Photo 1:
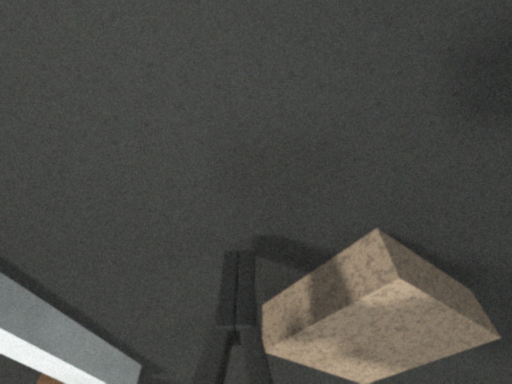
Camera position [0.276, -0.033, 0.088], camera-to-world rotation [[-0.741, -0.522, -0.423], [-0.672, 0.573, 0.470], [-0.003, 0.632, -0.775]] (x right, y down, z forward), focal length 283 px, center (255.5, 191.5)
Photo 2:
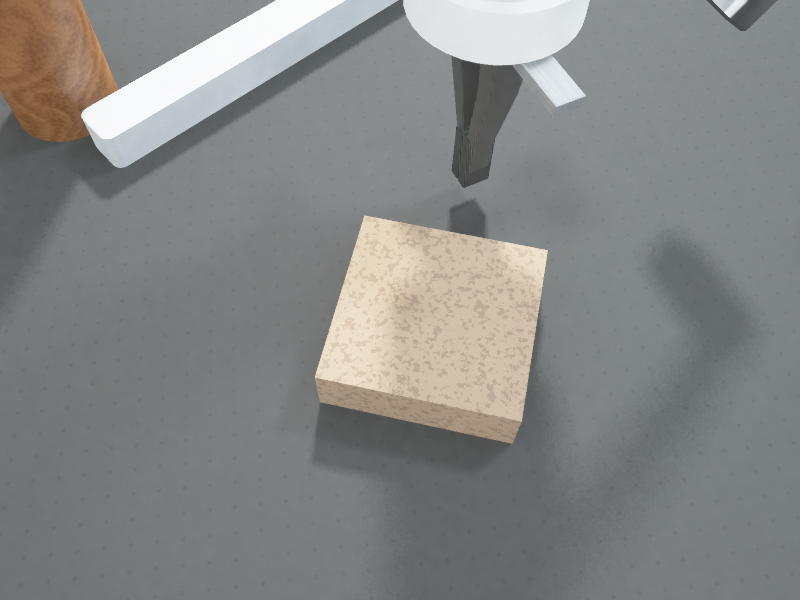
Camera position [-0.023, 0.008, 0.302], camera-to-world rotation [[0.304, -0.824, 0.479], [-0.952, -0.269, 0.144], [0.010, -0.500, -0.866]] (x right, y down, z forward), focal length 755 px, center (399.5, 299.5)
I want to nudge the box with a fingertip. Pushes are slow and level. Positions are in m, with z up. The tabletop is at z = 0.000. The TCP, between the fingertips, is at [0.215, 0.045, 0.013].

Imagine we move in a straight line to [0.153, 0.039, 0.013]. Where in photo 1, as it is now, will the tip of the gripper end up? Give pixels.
[339, 307]

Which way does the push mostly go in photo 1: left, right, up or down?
right

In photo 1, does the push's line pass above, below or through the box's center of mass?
Through it

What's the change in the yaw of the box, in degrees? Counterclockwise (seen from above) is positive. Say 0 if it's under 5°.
0
